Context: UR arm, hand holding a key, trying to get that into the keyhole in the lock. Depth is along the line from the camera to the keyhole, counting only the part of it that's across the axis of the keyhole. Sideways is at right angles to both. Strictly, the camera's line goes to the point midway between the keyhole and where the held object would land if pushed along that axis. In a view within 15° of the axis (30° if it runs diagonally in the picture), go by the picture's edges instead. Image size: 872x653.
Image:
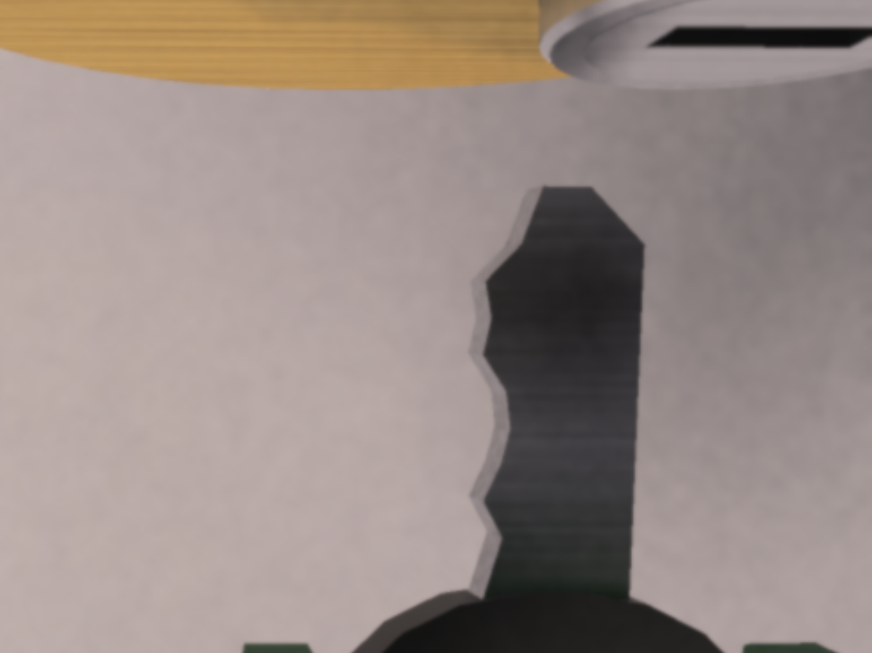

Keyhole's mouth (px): (765, 36)
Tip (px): (558, 187)
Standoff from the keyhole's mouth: 2.8 mm
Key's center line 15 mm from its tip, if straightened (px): (562, 470)
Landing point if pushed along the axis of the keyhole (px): (557, 134)
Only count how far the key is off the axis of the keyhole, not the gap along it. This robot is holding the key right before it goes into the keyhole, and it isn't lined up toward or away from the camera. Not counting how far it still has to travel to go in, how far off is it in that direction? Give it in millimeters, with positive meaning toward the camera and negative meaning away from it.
-15.6 mm
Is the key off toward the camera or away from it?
away
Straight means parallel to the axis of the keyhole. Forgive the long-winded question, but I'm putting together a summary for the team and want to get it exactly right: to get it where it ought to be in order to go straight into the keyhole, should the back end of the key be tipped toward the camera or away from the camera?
Toward
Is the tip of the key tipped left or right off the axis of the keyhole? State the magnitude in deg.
3° right
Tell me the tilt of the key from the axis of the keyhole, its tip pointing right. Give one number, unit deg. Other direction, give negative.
3
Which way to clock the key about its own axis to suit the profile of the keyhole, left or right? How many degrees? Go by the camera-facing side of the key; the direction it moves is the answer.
1° right
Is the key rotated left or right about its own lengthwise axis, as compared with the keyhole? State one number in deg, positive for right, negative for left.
-1
